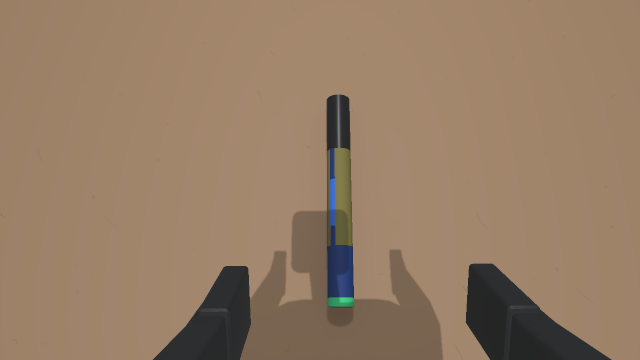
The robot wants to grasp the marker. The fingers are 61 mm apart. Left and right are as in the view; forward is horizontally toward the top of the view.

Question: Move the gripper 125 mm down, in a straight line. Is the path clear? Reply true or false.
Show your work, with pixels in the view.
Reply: Path of the gripper's tip: (358, 295) to (340, 310)
Height above the table: 146 mm to 21 mm
Nothing is in the way.
Answer: true

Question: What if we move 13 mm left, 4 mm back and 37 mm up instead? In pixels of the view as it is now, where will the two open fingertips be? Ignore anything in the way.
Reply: (150, 302) and (461, 299)

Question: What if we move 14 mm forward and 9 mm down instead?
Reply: (257, 252) and (452, 250)
